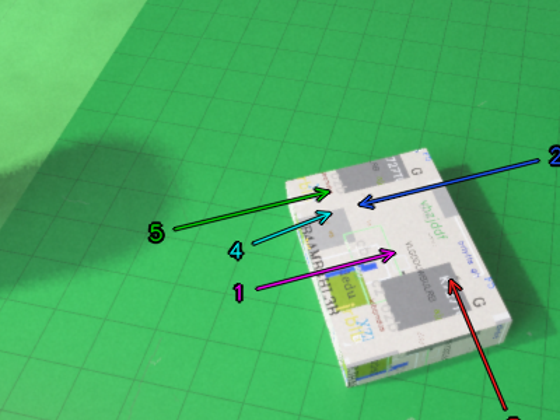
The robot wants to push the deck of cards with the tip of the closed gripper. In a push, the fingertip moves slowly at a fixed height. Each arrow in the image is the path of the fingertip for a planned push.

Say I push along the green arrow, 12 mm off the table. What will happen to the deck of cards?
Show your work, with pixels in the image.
The push goes from (174, 229) to (327, 191).
In the image, it goes mostly right.
The center of mass is at (389, 258). Projected to the push's height, it's at (390, 254).
The push's line passes above the center of mass.
Pushing right, above the center of mass, turns it clockwise.
Answer: It slides, and turns clockwise by about 20° (seen from above).
